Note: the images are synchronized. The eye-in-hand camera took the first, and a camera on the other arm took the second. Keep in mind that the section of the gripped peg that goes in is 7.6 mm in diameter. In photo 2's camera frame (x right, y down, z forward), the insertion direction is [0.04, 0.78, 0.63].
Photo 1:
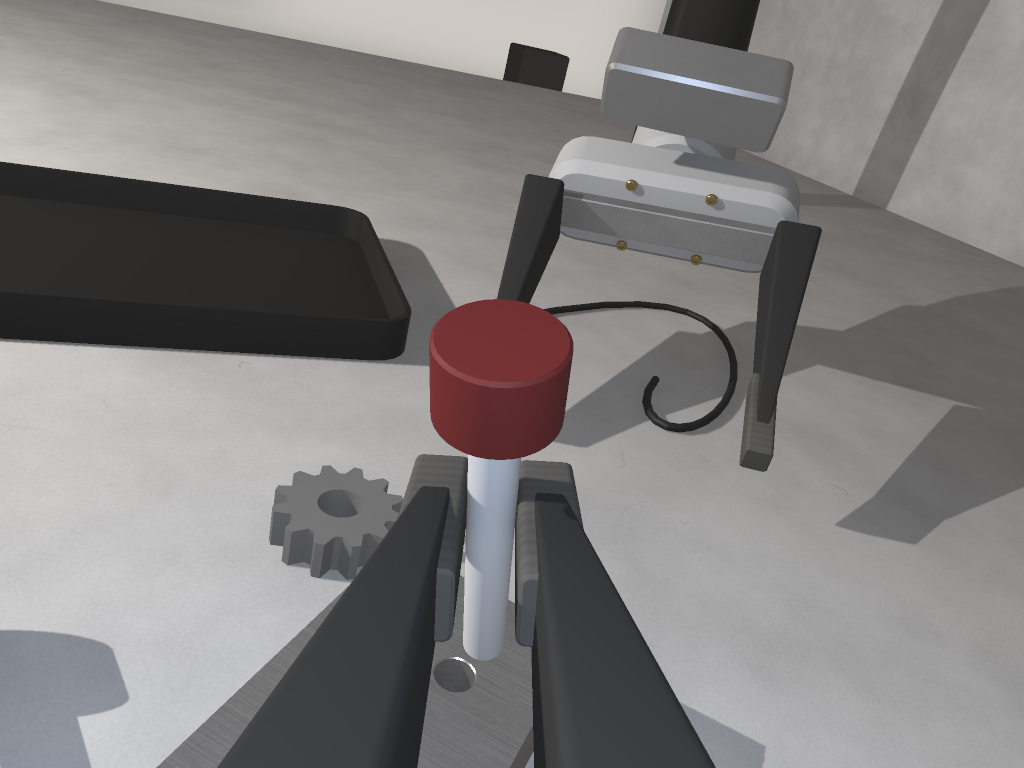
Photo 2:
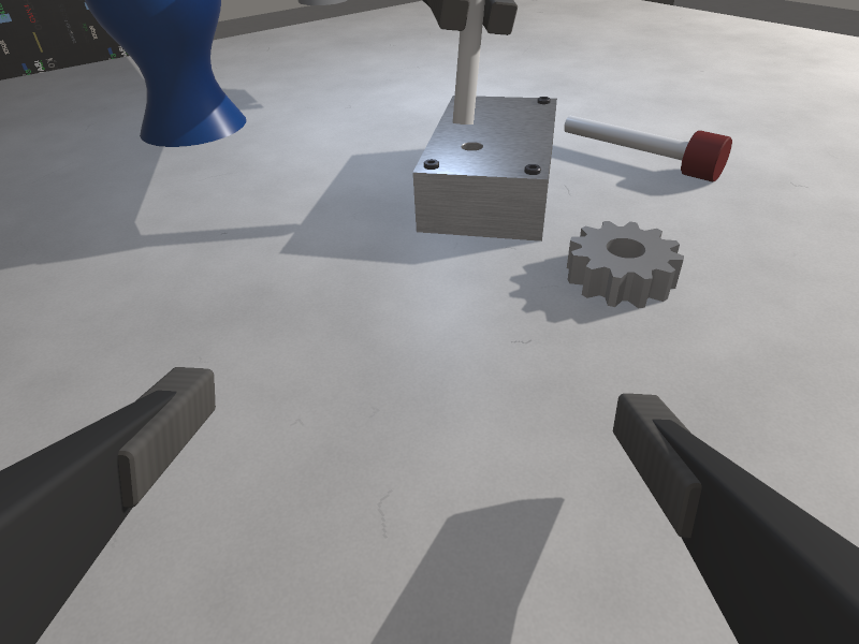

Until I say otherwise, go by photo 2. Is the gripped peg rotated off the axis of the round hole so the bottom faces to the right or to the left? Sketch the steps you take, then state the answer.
Bottom at (462, 123)
30 mm back along its center line: (470, 31)
If it were straight, that would be at (462, 33)
The difference has a component of 8.1 px to the right
At about 2.97 px/mm, that's 8.1 / 2.97 = 2.7 mm
Its rear end leans asin(2.7 / 30) = 5° that way, so its bottom points to the left
Answer: Left
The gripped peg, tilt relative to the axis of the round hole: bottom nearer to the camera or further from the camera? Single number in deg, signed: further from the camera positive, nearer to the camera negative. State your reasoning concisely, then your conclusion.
If it were straight, the gripped peg would be seen about 70° from end-on
It's seen about 85° from end-on
Its rear end leans 85 - 70 = 15° further from the camera, so its bottom points nearer to the camera
Answer: -15
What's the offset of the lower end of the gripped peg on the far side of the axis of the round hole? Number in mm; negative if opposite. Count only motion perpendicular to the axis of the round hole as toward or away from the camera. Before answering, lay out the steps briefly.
Photo 2: bottom at (462, 123), round hole at (472, 146)
Photo 1: bottom at (483, 641), round hole at (455, 674)
Let g be the gap along the axis, d the offset away from photo 2's camera, and s the offset to the right in photo 2
s ≈ -3.4 mm
In photo 2 it looks 8.0 mm out along the axis: 0.92 g + 0.38 d = 8.0
In photo 1 it looks 6.7 mm out along the axis: 0.68 g - 0.73 d + 0.1 s = 6.7
Solving: g = 9.2 mm, d = -1.1 mm
Answer: -1.1
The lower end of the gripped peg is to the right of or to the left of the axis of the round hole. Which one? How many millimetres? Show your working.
Bottom at (462, 123), round hole at (472, 146)
Gap along the axis ≈ 9.2 mm
Pushed straight in, it lands at (463, 147)
Its miss has a component of 9.1 px to the left
Scale that way ≈ 2.68 px/mm
Offset = 9.1 / 2.68 = 3.4 mm
Answer: 3.4 mm left
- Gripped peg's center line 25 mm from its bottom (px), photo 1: (488, 558)
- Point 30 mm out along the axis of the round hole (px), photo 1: (487, 551)
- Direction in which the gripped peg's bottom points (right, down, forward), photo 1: [-0.06, 0.76, 0.64]
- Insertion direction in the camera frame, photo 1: [-0.22, 0.87, 0.44]
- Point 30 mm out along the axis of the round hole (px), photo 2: (472, 61)
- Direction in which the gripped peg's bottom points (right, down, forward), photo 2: [-0.07, 0.91, 0.40]
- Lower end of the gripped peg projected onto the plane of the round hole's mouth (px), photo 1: (473, 676)
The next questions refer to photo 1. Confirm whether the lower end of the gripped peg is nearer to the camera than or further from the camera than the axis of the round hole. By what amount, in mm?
0.8 mm further
